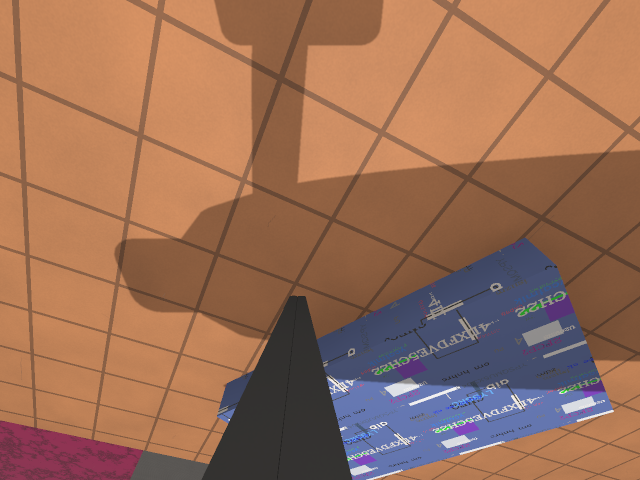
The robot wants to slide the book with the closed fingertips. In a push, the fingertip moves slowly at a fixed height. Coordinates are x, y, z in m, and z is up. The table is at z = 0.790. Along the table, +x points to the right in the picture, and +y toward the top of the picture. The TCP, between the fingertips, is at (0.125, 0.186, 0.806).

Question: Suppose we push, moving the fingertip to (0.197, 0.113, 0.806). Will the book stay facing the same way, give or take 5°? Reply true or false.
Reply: false

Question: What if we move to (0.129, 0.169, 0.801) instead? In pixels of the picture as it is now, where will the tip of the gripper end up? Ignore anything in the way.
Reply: (309, 320)

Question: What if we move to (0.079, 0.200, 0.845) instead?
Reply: (136, 359)

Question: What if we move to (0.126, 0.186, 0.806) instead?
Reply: (300, 302)
